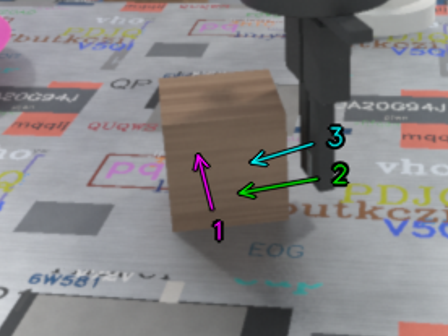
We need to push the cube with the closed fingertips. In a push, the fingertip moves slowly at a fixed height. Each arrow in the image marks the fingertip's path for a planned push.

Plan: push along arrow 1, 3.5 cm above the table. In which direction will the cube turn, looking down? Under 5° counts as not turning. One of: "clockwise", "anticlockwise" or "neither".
clockwise
